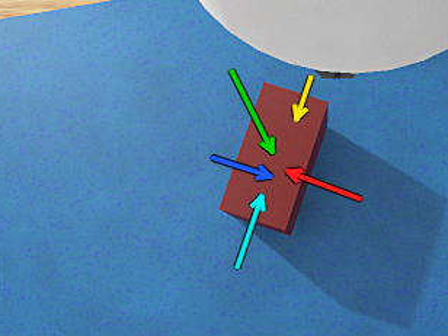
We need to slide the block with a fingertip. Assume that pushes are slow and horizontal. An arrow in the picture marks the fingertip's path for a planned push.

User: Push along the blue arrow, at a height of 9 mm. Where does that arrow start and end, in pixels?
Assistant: From (212, 157) to (270, 176)

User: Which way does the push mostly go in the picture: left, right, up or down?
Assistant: right

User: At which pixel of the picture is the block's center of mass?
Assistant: (278, 163)

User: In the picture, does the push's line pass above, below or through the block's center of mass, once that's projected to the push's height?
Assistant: Below it

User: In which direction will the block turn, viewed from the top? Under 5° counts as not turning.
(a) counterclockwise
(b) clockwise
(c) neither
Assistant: a
